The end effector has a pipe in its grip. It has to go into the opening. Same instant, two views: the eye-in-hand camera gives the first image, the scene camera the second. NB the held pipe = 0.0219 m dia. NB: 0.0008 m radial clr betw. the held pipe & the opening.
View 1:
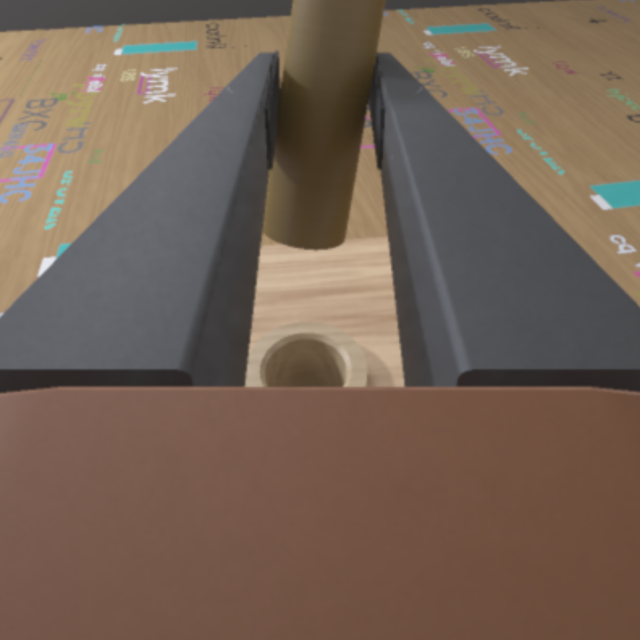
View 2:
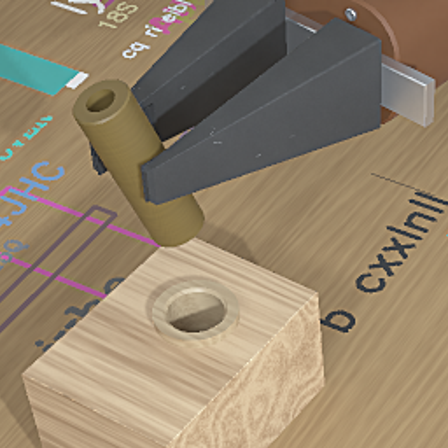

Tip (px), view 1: [303, 231]
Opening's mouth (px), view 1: [305, 367]
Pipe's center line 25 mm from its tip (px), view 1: [317, 137]
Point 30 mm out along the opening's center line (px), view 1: [304, 286]
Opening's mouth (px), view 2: [195, 309]
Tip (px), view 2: [177, 225]
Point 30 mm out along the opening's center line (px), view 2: [186, 254]
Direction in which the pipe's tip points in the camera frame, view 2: [0.27, 0.53, 0.80]
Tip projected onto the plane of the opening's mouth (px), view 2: [191, 312]
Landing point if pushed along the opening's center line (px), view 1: [305, 361]
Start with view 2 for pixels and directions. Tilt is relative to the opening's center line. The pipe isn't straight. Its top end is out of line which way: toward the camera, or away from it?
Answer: toward
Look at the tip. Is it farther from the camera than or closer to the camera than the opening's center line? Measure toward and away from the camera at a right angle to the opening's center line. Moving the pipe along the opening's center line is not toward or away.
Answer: Closer
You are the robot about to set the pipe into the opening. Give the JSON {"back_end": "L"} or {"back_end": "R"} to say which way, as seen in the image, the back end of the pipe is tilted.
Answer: {"back_end": "L"}
